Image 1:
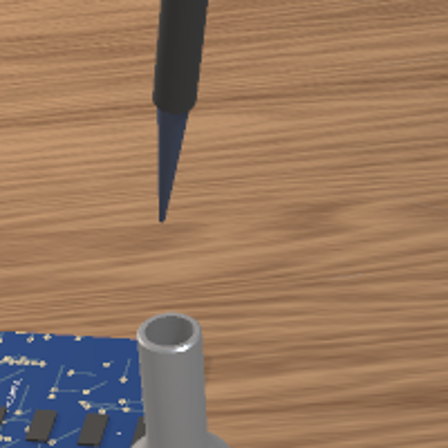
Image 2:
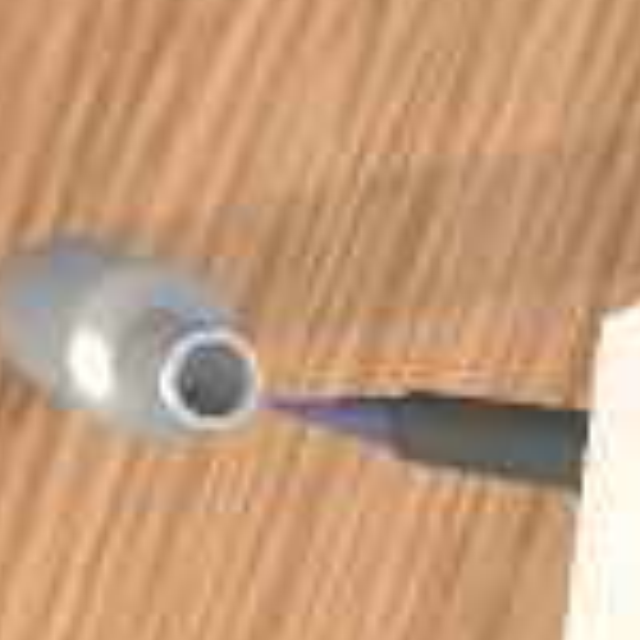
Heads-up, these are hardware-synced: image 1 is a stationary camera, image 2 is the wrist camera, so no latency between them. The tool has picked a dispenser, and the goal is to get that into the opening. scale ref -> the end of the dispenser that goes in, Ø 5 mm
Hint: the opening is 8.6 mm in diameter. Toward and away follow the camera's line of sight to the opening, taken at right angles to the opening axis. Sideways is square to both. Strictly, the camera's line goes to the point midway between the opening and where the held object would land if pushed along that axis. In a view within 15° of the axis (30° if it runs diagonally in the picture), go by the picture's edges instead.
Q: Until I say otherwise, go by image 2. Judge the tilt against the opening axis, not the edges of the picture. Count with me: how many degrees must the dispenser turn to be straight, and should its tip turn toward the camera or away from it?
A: 12.7 degrees, away from the camera.
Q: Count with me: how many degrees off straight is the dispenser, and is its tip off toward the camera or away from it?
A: 12.7 degrees, toward the camera.
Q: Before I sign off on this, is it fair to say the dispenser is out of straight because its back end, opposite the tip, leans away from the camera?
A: Yes
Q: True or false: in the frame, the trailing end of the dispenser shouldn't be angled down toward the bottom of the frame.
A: False
